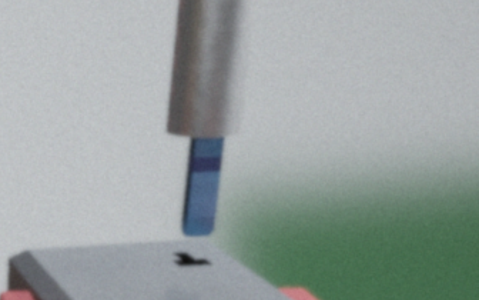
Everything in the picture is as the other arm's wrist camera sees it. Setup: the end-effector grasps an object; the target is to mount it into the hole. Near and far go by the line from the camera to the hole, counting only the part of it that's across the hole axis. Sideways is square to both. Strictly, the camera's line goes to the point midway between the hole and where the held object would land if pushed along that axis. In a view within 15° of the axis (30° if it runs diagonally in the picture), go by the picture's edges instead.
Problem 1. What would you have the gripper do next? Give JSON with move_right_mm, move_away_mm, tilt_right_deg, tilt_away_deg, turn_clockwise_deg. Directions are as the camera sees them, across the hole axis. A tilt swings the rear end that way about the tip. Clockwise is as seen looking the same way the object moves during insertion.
{"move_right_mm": -0.2, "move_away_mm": -0.1, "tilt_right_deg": 0, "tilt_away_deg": 0, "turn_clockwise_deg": 0}
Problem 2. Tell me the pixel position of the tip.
(191, 232)
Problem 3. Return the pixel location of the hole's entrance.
(187, 258)
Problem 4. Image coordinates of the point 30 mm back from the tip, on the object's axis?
(216, 6)
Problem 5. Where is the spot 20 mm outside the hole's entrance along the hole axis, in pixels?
(203, 114)
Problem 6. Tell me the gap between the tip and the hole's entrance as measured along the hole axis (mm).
4 mm
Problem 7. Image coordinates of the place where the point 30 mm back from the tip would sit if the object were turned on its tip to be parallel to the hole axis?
(216, 6)
